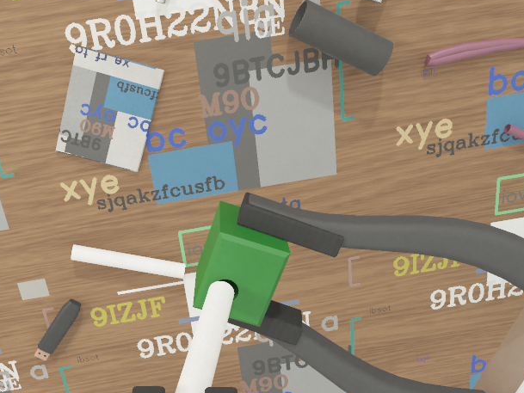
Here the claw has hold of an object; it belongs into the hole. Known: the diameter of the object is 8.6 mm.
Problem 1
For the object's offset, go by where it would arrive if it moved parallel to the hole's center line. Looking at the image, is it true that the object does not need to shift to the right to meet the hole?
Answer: No
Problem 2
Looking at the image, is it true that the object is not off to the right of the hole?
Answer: Yes
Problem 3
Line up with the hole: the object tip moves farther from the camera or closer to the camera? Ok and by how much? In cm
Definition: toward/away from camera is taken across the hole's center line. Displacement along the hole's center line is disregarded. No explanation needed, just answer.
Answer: 0.01 cm farther
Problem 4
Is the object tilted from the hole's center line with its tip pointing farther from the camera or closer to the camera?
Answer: Closer
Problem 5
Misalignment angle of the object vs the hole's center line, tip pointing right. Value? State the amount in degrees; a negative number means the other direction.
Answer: 9
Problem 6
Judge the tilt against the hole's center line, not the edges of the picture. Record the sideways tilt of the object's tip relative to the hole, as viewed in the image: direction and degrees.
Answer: Right, 9°
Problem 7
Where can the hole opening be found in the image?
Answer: [225, 291]
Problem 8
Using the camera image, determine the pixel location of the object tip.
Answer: [221, 292]
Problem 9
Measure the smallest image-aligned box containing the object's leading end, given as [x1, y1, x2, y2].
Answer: [208, 281, 234, 302]
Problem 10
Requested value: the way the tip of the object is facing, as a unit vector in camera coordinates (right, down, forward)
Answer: [0.20, -0.47, 0.86]
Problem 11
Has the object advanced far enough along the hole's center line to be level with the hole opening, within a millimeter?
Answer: Yes
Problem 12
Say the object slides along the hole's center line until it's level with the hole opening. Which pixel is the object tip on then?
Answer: [221, 290]
